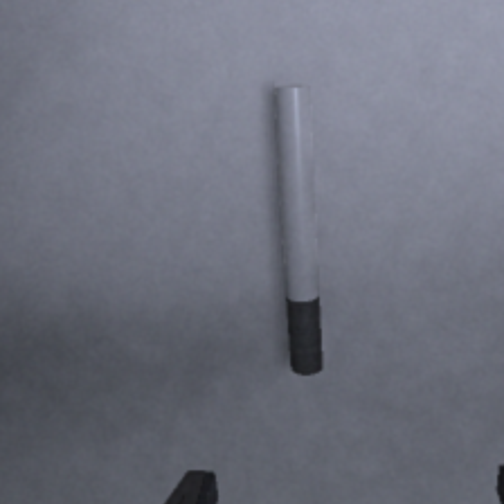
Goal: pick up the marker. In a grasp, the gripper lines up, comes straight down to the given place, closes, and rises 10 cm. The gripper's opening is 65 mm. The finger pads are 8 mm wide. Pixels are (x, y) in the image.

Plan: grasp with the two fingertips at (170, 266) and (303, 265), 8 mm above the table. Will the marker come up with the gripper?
No.
